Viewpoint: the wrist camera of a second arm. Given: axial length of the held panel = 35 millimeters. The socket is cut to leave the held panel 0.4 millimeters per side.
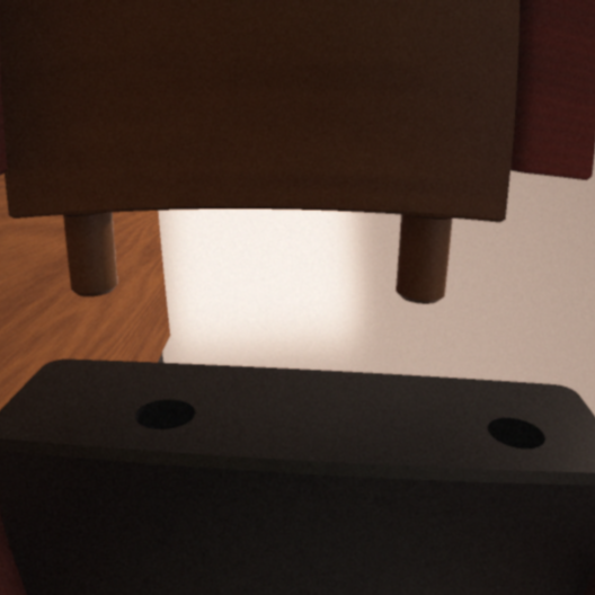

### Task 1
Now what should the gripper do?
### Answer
Shift the held panel 9 mm to the right and 10 mm toward the viewer. Then push it straight in.
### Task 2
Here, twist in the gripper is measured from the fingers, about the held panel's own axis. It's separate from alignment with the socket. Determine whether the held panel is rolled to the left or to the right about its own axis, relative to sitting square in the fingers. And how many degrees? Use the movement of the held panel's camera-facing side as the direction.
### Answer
16° left
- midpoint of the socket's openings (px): [343, 423]
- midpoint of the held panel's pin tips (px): [252, 291]
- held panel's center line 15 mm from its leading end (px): [251, 142]
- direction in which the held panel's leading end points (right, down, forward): [0.00, 0.88, 0.48]
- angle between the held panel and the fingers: 0°
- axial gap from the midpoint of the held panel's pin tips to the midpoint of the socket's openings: 9 mm
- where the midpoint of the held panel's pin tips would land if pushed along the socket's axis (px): [253, 375]
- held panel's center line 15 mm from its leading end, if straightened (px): [253, 143]
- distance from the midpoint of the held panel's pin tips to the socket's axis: 13 mm
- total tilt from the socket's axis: 1°
